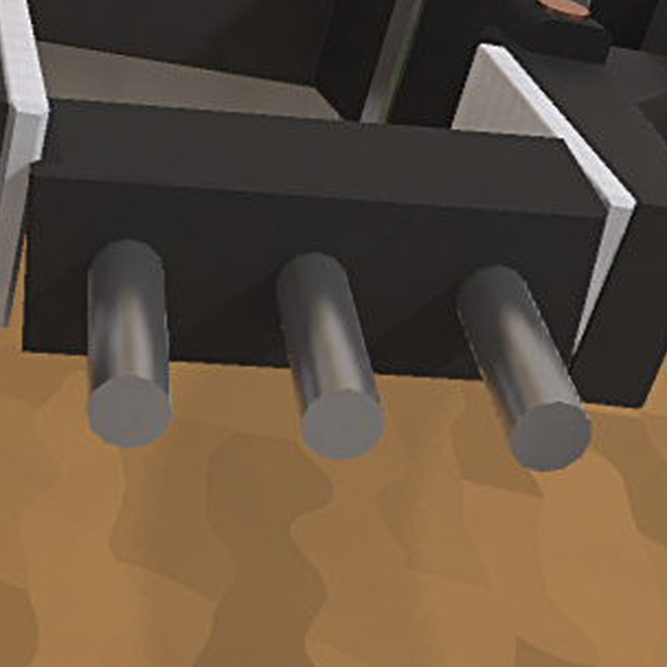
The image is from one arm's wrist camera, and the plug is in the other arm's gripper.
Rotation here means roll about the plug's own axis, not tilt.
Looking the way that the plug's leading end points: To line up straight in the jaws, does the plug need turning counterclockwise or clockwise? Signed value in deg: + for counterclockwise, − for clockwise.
7
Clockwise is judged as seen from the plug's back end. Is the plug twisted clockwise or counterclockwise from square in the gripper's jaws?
clockwise
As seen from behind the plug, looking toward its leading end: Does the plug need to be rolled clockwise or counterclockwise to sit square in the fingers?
counterclockwise
